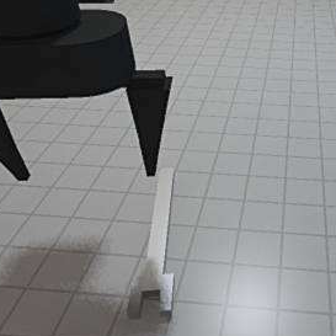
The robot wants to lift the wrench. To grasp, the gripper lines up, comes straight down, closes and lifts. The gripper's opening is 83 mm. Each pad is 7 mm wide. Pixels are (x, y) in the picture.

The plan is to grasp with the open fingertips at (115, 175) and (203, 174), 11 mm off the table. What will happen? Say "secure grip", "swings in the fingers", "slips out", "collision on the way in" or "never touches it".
never touches it
